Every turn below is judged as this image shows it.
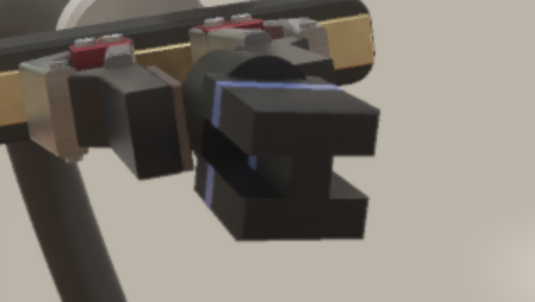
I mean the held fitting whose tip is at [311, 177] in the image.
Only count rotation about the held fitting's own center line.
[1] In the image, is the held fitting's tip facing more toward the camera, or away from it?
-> Toward
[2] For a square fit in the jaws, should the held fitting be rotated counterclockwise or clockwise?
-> Counterclockwise
